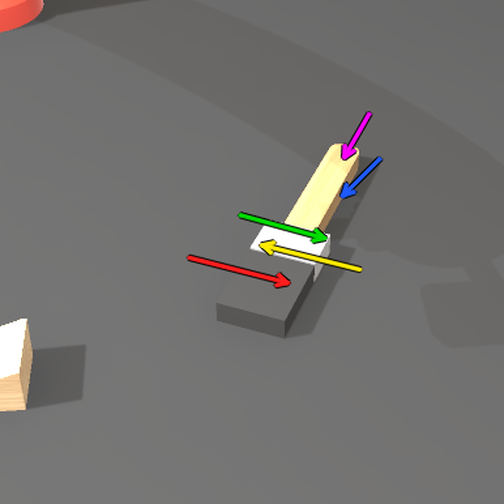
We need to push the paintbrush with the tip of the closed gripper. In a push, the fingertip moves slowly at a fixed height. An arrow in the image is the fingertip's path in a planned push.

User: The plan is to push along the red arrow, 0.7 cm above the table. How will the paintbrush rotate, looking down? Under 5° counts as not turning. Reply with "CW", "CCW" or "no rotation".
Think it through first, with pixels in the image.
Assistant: The push goes from (189, 257) to (287, 282).
In the image, it goes mostly right.
The center of mass is at (297, 239).
The push's line passes below the center of mass.
Pushing right, below the center of mass, turns it counterclockwise.
Answer: CCW
